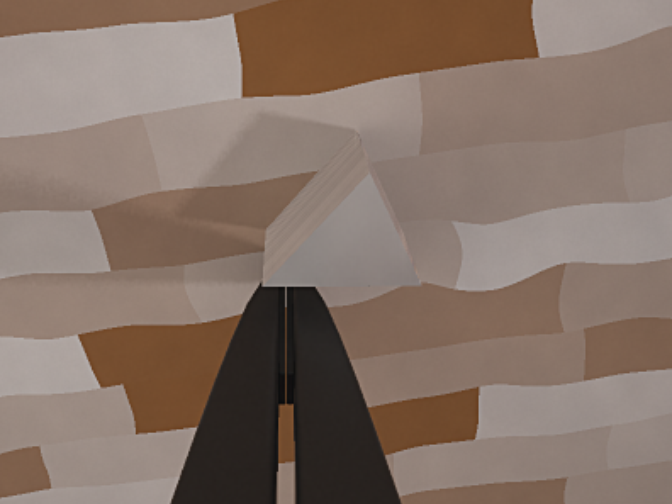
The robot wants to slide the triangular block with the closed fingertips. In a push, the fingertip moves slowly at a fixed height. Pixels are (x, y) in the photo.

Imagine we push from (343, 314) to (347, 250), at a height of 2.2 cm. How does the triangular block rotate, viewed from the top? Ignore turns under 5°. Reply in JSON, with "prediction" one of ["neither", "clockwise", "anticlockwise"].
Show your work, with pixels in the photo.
In the photo, it goes mostly up.
The center of mass is at (345, 222). Projected to the push's height, it's at (347, 232).
The push's line passes through the center of mass.
Pushing up, through the center of mass, slides it with almost no turn.
Answer: {"prediction": "neither"}
